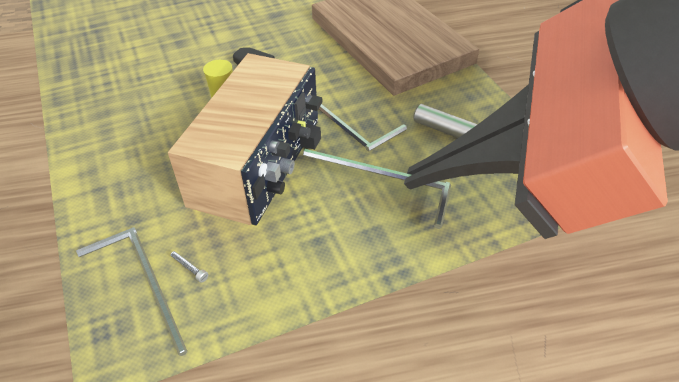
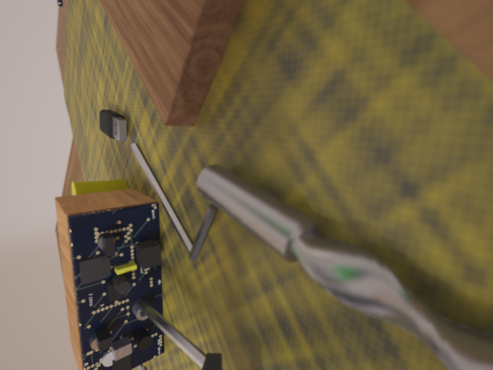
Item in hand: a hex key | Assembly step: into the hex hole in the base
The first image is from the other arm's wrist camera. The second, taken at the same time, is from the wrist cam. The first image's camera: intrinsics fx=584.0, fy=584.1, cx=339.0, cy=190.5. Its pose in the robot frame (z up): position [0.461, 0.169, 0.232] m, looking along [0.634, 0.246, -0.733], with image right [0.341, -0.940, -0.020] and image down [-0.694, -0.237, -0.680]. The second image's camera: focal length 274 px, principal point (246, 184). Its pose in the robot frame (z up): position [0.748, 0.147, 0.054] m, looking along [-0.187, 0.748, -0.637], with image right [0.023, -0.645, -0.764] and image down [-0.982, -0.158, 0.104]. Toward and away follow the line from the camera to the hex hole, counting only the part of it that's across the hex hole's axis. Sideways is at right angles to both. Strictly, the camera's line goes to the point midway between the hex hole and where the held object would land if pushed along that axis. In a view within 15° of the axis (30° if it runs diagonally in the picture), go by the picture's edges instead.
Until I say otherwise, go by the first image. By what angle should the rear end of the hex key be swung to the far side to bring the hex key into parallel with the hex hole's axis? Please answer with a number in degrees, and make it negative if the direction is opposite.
-5.7

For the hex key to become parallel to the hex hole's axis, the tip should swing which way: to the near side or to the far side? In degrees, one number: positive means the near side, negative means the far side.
-5.7

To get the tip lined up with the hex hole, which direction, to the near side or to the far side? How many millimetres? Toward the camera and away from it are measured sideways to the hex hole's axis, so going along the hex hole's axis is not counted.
3.8 mm to the near side

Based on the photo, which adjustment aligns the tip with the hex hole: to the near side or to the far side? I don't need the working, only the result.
near side

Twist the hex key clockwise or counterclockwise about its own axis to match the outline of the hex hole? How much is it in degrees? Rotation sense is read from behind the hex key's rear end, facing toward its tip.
Hard to tell from this view: somewhere between 21.0° clockwise and 11.0° counterclockwise. A closer look or another angle would help.

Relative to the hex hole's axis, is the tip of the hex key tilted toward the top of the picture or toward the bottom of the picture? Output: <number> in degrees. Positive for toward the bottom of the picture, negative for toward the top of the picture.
-0.2
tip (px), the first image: (304, 152)
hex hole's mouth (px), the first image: (291, 167)
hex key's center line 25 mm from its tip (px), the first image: (348, 163)
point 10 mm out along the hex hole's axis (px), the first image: (309, 171)
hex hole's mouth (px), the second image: (144, 312)
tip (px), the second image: (138, 301)
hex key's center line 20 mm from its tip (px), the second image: (158, 319)
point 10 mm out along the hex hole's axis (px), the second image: (152, 323)
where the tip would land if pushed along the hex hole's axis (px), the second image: (135, 297)
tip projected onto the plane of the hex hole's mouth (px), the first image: (298, 150)
